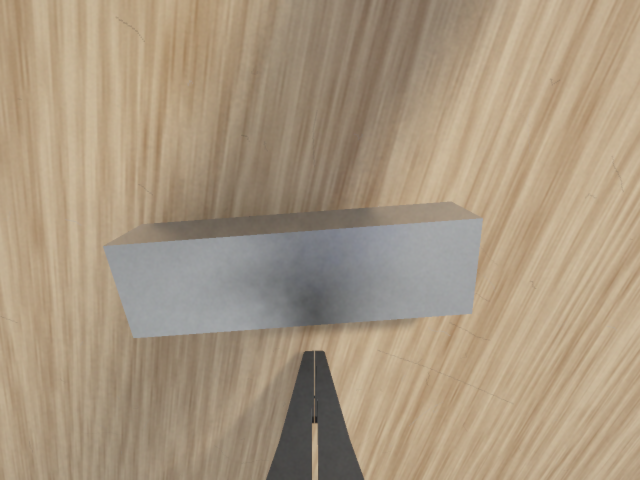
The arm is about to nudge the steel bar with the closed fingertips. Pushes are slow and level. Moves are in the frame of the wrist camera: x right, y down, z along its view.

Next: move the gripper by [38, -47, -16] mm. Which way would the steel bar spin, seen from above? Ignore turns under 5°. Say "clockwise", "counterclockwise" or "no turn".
counterclockwise
